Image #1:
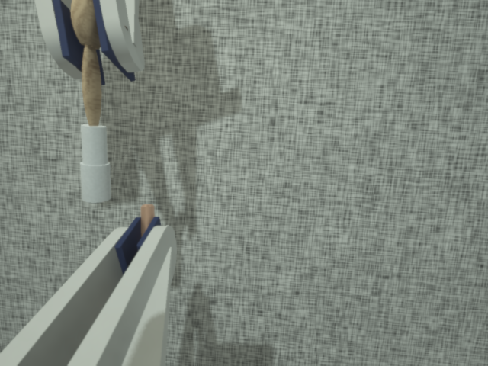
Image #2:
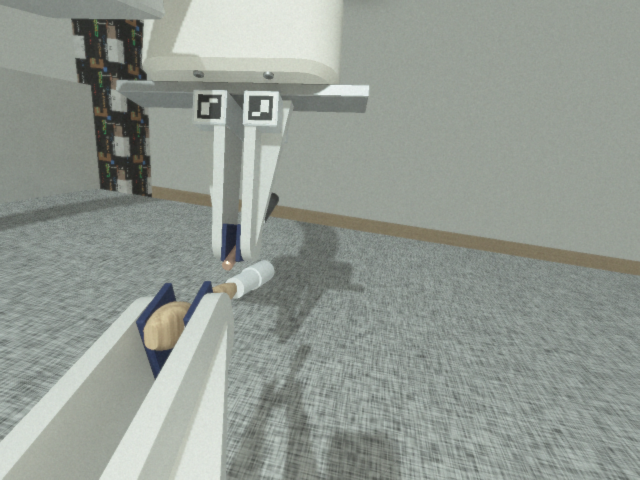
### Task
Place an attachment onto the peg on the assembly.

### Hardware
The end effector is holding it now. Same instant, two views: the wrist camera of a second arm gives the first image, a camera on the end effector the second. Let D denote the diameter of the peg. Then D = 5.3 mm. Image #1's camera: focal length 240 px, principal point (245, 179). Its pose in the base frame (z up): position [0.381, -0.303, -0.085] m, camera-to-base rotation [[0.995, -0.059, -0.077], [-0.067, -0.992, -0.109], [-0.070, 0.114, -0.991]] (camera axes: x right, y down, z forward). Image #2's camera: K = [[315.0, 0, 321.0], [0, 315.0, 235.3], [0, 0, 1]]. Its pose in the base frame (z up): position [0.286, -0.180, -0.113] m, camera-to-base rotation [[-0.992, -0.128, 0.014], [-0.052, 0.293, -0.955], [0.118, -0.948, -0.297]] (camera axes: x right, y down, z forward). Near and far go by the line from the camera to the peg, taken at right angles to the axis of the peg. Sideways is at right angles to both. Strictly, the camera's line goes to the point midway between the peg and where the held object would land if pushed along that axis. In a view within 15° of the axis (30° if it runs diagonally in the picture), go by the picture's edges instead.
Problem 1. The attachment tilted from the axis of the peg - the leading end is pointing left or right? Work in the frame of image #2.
right
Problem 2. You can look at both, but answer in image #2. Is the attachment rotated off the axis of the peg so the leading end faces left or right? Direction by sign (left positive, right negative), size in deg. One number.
-16
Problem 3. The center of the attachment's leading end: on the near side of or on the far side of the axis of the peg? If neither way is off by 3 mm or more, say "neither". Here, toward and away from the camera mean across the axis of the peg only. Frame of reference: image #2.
near side
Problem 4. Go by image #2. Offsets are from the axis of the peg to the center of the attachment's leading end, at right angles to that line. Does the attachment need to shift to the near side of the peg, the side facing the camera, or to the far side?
far
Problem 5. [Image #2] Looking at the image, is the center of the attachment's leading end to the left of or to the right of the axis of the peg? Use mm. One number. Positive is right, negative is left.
17
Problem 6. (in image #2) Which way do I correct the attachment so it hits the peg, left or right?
left
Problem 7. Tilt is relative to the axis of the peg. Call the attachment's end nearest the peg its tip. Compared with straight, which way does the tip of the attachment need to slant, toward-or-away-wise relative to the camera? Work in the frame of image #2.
Toward the camera
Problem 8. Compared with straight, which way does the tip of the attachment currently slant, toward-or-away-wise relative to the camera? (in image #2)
Away from the camera
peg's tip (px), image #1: (147, 204)
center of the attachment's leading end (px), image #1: (97, 198)
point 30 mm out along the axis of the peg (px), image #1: (145, 132)
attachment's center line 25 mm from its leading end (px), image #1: (94, 137)
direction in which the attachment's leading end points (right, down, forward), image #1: [-0.12, 0.96, 0.26]
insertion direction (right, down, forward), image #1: [0.04, 1.00, -0.04]
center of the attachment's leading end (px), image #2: (264, 270)
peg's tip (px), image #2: (226, 266)
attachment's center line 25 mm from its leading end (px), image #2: (239, 285)
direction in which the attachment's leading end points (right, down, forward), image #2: [0.23, -0.13, 0.97]
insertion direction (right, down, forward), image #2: [0.08, -0.43, 0.90]
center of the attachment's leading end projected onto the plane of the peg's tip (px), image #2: (266, 267)
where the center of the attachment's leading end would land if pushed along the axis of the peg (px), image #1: (97, 206)
